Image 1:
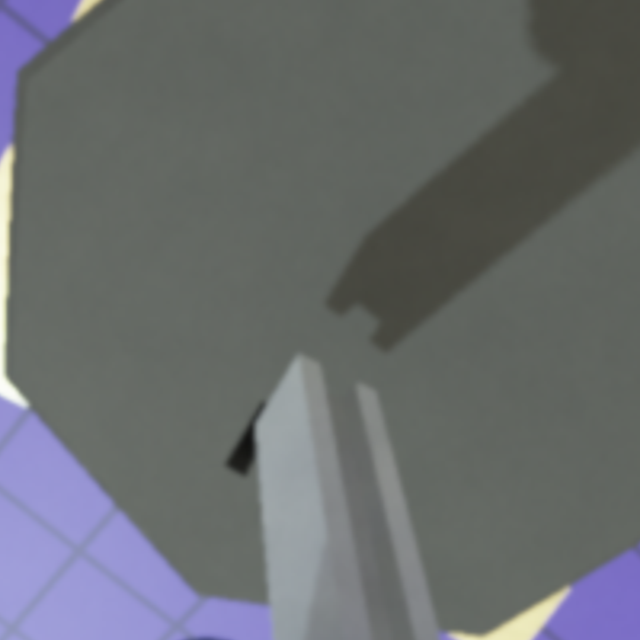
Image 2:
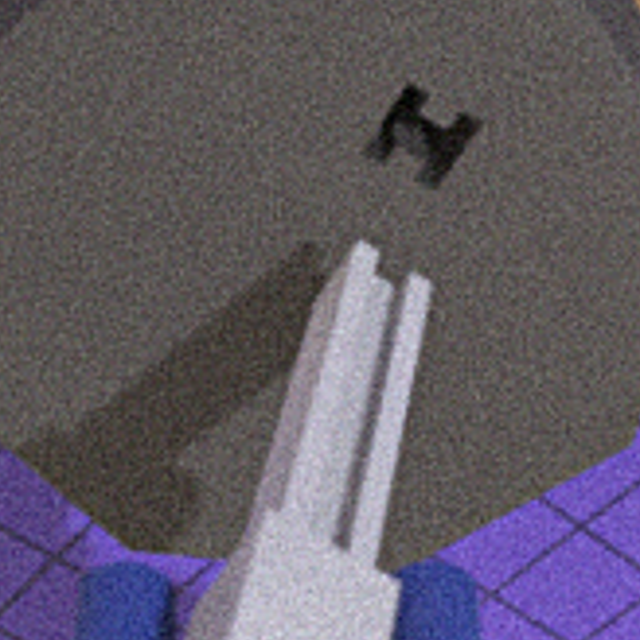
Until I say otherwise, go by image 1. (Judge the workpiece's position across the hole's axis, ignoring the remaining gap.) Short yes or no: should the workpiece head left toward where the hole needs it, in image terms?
Yes
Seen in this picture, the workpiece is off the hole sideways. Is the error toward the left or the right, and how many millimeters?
Toward the right, 2 mm
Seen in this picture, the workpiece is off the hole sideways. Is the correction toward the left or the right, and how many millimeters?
Toward the left, 2 mm
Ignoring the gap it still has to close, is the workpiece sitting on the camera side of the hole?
Yes
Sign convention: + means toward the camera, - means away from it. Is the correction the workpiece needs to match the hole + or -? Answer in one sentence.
The correction is -.
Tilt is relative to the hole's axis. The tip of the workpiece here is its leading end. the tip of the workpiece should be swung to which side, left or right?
right
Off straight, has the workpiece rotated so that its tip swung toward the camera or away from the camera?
Toward the camera
